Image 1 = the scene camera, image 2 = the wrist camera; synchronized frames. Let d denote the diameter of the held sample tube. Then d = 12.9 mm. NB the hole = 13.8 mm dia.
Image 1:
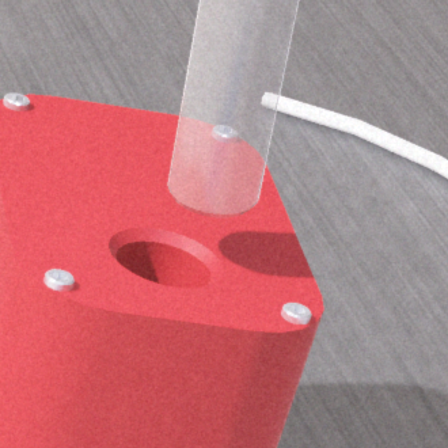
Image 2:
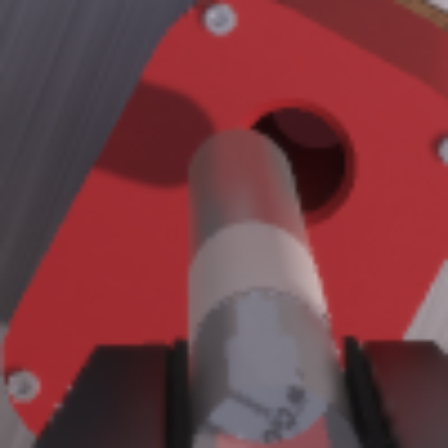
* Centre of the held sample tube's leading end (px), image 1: [212, 195]
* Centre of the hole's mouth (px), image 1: [166, 257]
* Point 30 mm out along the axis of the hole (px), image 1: [222, 65]
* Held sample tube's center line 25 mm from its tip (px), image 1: [242, 36]
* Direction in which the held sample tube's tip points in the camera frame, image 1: [-0.09, 0.80, 0.60]
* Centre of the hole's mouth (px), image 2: [290, 163]
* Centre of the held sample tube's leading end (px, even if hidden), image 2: [239, 179]
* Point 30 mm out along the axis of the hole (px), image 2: [269, 214]
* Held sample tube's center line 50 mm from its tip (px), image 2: [252, 281]
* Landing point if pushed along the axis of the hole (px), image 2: [246, 164]
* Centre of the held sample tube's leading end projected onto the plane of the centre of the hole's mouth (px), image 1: [195, 251]
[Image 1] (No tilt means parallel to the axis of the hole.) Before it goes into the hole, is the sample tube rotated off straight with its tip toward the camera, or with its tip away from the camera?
It's rotated with its tip away from the camera.
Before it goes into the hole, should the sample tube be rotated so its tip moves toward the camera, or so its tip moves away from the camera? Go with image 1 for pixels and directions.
It should be rotated so its tip moves toward the camera.
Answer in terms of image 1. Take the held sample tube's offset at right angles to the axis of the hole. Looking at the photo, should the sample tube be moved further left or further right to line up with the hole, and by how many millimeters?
Further left, 3.8 mm
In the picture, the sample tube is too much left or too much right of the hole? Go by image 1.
Too much right
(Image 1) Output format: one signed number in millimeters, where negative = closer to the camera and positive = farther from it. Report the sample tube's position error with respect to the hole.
4.3
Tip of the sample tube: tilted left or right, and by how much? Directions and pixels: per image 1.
Right by 5°
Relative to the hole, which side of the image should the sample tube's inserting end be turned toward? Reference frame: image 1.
Left
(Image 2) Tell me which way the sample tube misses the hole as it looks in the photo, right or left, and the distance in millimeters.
Left, 5.7 millimeters
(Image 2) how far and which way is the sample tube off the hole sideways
5.7 mm left
